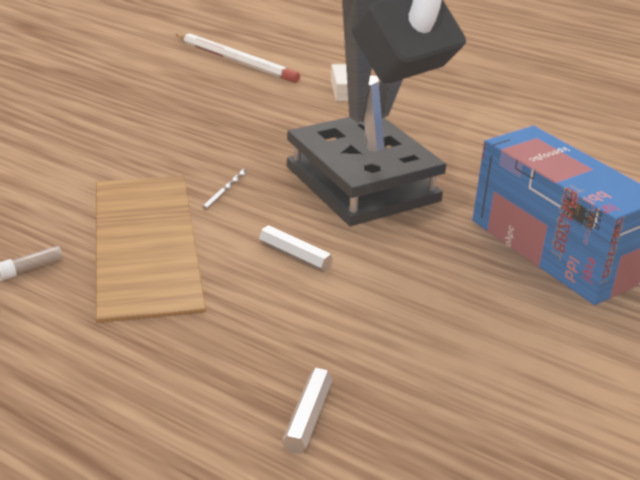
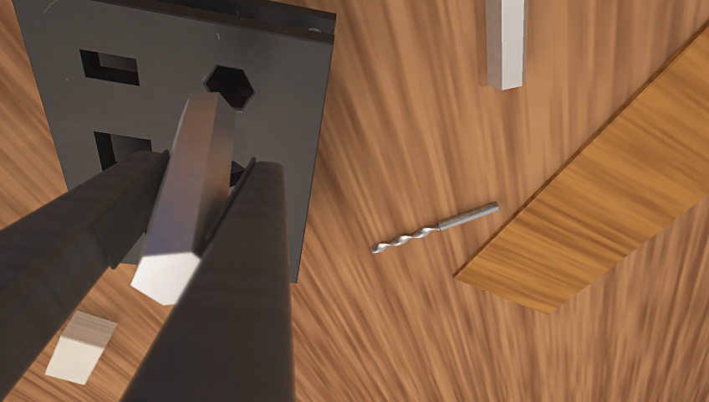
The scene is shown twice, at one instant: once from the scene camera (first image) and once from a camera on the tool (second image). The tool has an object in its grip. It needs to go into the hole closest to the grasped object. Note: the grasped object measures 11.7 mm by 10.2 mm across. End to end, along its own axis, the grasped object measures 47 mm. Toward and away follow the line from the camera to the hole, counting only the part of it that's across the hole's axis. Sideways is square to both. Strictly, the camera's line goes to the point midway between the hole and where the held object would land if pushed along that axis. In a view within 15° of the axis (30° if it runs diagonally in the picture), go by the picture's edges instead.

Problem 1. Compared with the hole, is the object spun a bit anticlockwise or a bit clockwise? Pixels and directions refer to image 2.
anticlockwise

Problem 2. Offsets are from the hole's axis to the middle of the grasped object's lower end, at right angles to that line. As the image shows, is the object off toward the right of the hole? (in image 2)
No

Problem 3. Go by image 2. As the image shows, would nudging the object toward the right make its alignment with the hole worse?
No
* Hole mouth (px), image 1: (372, 168)
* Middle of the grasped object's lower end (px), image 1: (375, 147)
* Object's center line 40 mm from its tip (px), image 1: (370, 90)
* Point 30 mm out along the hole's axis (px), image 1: (375, 125)
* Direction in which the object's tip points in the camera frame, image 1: [0.12, 0.79, 0.60]
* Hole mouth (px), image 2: (229, 88)
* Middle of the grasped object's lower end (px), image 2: (209, 113)
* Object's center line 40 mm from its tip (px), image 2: (184, 242)
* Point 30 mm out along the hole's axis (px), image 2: (194, 149)
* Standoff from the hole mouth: 15.0 mm
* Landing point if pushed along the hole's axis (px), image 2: (225, 87)
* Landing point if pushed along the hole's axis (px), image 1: (373, 167)

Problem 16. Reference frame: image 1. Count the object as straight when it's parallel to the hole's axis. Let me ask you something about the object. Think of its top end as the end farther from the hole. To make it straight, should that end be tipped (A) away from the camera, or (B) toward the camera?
A
